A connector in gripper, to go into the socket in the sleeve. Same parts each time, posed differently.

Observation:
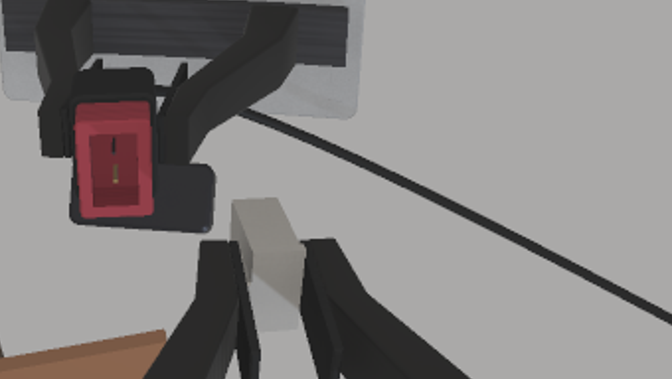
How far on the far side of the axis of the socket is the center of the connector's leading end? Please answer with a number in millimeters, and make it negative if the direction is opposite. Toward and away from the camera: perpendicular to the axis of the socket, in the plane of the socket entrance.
11.5

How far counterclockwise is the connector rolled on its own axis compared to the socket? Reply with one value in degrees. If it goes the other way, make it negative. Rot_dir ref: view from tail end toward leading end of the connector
-2

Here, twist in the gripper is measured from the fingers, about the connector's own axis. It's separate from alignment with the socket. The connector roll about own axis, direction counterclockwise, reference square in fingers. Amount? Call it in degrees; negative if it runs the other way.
0
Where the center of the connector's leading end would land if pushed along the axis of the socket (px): (245, 207)

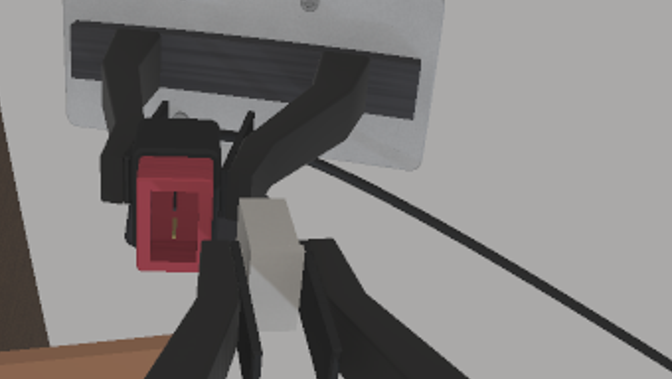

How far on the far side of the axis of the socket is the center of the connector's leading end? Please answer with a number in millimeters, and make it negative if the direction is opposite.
0.9

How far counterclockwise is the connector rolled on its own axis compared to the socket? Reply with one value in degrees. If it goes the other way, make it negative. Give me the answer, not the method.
0

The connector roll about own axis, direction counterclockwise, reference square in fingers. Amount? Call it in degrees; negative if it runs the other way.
0
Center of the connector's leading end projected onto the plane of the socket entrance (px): (259, 230)

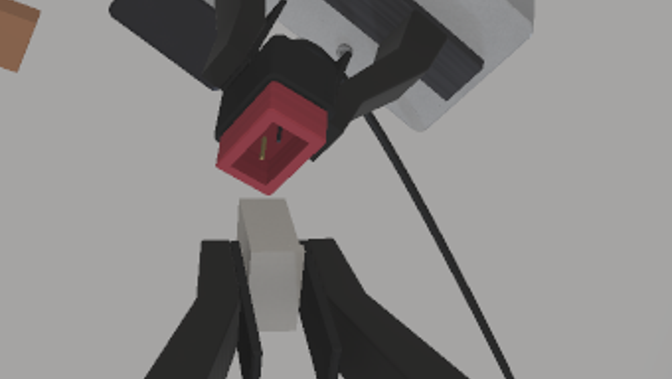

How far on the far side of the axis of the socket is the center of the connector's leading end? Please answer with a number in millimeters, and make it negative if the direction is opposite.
0.0

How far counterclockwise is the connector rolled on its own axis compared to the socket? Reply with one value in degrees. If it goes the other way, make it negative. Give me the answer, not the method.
30

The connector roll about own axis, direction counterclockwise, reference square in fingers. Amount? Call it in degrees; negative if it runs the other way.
0
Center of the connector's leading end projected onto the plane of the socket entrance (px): (269, 155)

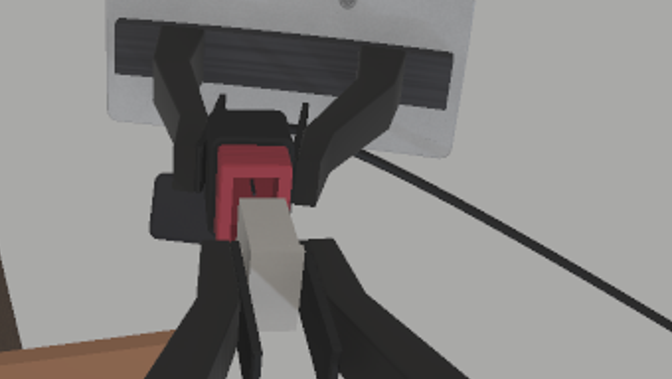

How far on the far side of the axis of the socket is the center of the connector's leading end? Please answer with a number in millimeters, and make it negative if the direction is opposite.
-1.9

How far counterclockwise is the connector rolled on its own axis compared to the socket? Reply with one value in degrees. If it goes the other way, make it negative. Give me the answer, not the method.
0

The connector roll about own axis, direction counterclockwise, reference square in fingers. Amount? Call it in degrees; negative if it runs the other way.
0
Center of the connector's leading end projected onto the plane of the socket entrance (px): (254, 203)
